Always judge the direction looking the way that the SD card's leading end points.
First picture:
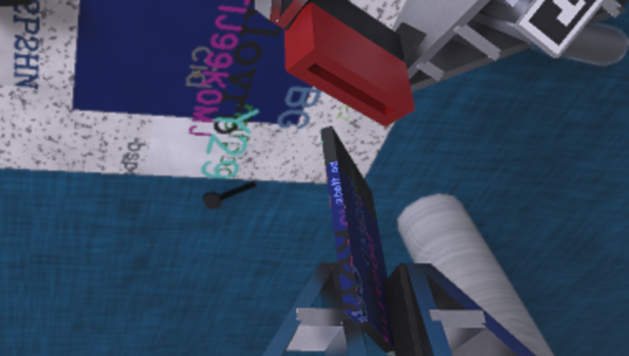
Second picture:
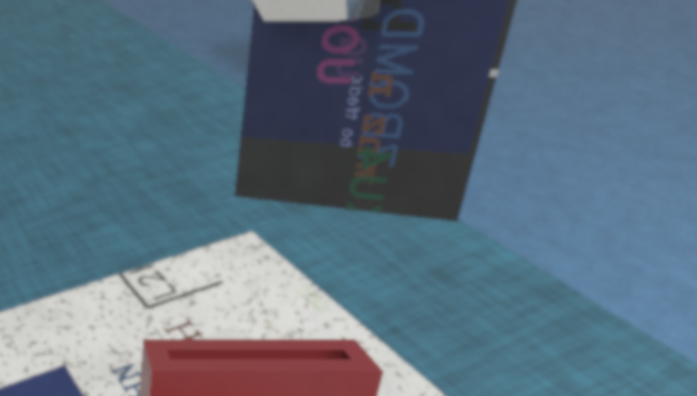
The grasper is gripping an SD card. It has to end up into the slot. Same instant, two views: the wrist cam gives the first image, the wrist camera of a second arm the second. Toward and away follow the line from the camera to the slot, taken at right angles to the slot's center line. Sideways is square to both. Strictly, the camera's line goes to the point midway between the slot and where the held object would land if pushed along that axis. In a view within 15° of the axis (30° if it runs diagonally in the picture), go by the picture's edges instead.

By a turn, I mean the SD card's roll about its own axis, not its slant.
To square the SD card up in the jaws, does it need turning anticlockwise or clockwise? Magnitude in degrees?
29° clockwise

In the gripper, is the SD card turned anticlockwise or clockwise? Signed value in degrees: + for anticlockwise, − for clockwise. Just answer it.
+29
